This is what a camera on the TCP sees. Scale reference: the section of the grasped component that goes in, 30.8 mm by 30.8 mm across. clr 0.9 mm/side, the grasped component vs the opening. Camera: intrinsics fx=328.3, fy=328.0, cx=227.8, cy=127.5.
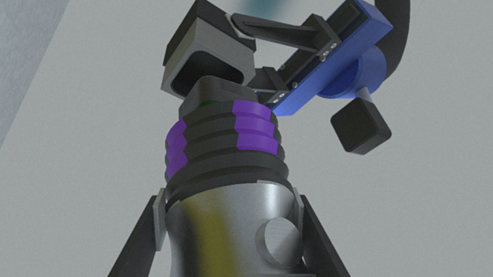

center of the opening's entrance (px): (207, 82)
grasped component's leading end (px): (216, 100)
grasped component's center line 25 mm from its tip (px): (221, 144)
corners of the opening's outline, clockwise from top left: (196, 47), (247, 76), (215, 111), (167, 88)
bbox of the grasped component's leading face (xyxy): [176, 72, 258, 123]
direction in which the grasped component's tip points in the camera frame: [-0.10, -0.83, 0.55]
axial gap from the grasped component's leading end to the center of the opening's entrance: 27 mm
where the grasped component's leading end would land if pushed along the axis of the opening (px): (217, 67)
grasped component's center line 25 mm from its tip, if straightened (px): (215, 139)
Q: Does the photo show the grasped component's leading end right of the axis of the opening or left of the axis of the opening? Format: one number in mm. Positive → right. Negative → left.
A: 6
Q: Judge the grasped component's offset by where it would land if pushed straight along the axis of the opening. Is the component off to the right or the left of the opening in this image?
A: The right
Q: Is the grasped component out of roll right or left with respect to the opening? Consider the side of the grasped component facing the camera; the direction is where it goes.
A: left
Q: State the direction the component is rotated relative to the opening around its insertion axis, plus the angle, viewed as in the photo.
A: counterclockwise, 5°
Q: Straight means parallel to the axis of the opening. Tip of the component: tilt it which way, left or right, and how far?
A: 6° to the right
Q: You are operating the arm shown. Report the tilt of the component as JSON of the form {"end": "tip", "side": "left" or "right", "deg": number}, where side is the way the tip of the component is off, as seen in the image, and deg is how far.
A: {"end": "tip", "side": "left", "deg": 6}
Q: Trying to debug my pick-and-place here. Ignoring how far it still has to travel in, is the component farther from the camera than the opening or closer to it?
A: Closer
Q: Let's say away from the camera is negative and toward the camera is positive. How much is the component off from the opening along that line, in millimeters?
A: +11 mm
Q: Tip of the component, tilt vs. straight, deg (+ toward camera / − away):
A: 9°
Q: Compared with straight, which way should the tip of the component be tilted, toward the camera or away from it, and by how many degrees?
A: Away from the camera, 9°
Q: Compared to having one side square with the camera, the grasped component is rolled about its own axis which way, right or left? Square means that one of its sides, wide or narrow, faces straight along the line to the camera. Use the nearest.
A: right
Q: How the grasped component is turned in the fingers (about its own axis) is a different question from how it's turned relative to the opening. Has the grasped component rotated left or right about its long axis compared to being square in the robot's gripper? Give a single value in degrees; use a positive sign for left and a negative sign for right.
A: -30
